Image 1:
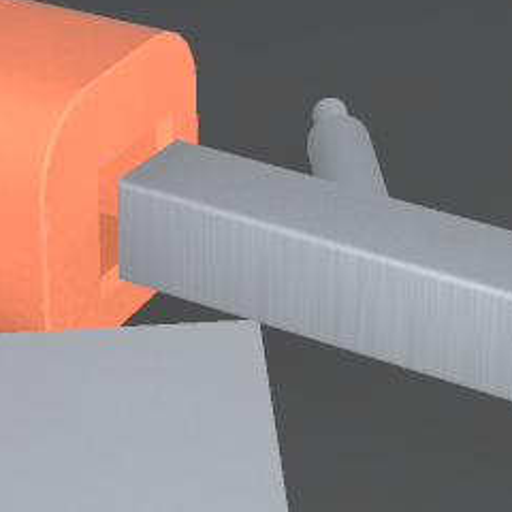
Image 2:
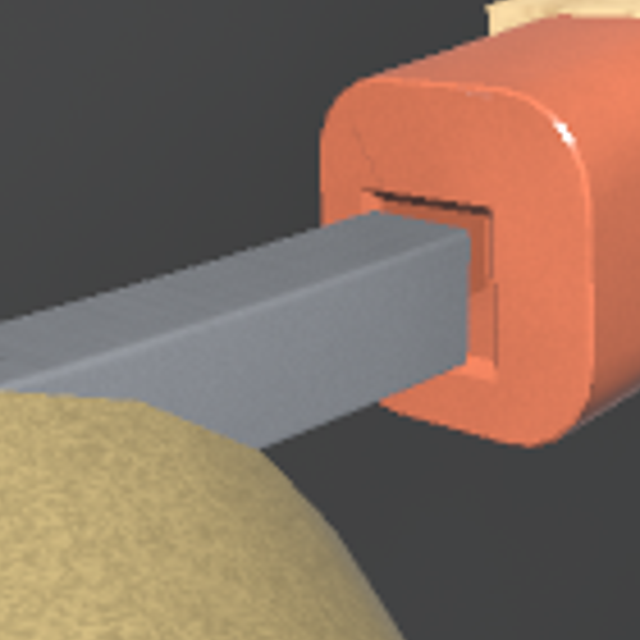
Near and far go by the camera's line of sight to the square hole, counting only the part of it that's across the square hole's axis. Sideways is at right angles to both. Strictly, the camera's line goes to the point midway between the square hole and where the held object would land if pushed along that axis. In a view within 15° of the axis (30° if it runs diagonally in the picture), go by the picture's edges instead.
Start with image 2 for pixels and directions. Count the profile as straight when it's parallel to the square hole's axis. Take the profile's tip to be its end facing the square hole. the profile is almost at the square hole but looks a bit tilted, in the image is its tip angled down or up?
its tip is angled down.

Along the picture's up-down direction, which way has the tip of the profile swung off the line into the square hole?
Downward

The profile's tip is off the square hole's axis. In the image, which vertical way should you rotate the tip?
Up
